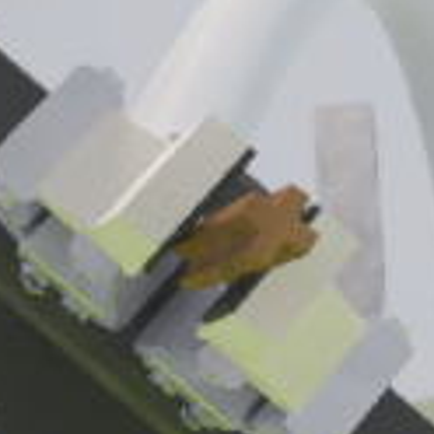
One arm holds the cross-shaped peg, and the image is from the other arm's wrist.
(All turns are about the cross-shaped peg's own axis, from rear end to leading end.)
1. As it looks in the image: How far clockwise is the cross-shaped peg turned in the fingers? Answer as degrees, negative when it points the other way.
-9
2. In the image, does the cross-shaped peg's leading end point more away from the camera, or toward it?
Toward
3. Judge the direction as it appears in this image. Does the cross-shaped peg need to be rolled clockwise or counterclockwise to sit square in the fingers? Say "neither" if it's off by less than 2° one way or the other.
Clockwise
